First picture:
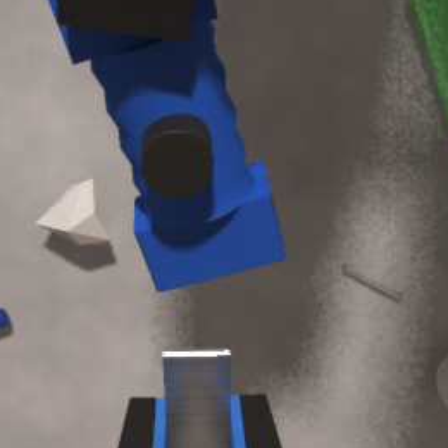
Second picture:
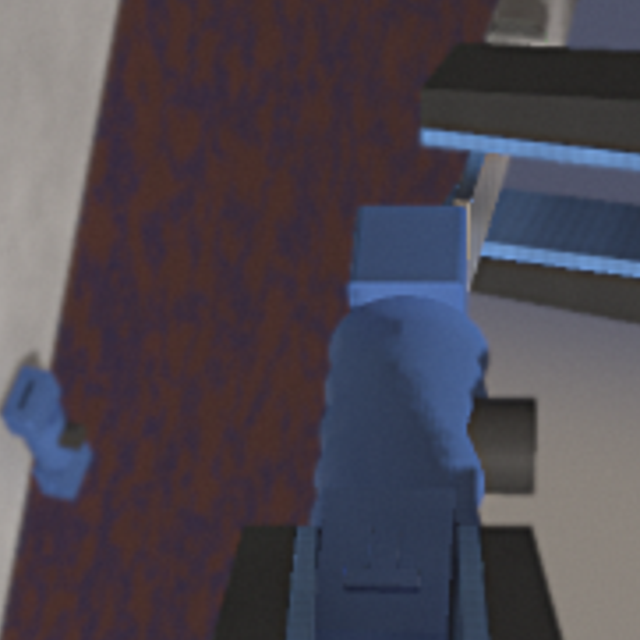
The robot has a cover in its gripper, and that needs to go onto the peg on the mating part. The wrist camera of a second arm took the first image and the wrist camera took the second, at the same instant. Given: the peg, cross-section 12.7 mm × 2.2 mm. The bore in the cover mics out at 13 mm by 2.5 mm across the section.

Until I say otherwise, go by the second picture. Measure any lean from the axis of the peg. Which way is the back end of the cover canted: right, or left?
It's canted right.

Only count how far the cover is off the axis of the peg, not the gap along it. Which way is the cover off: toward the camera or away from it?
Toward the camera, 3.4 mm.

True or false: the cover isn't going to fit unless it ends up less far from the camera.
False

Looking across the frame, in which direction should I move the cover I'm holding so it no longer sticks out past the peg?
To the right.

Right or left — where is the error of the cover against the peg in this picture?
Left

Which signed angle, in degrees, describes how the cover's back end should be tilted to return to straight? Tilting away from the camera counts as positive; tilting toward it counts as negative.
-13°

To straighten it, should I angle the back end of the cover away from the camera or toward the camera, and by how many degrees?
Toward the camera, 13 degrees
